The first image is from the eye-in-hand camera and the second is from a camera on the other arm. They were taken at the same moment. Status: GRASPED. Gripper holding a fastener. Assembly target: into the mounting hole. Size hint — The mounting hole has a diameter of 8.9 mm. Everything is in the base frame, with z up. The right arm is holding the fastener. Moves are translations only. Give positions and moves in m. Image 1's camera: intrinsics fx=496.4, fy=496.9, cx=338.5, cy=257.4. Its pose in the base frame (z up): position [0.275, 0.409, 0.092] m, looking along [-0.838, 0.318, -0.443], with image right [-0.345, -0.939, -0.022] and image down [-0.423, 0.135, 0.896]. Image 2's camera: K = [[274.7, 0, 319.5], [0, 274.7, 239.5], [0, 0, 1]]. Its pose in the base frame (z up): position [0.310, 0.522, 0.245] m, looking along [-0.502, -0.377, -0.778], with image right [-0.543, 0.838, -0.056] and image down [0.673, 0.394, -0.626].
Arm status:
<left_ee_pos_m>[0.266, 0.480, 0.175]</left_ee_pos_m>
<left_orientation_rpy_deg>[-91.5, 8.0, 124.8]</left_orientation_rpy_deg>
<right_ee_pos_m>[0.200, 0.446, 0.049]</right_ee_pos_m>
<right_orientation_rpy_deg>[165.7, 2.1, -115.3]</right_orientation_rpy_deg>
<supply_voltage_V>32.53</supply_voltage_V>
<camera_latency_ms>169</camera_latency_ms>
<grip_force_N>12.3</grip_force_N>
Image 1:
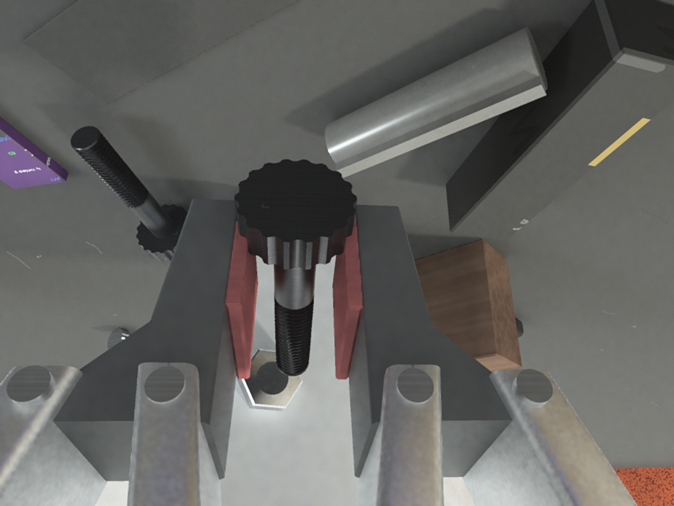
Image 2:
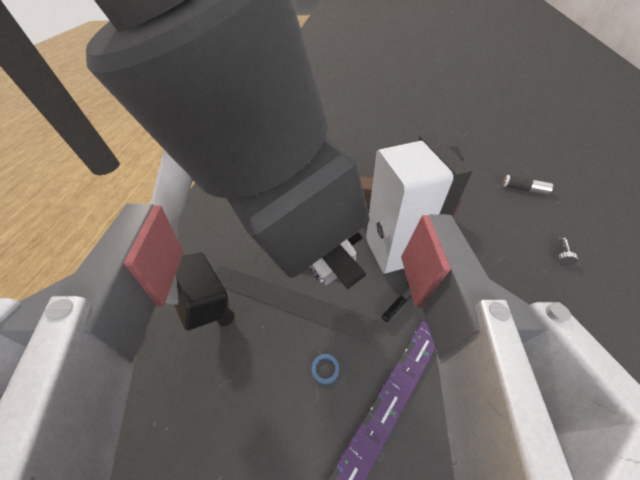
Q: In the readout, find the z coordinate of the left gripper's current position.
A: 0.175 m
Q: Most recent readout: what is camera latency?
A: 169 ms
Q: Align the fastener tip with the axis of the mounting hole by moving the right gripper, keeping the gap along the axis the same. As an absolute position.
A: [0.200, 0.446, 0.049]
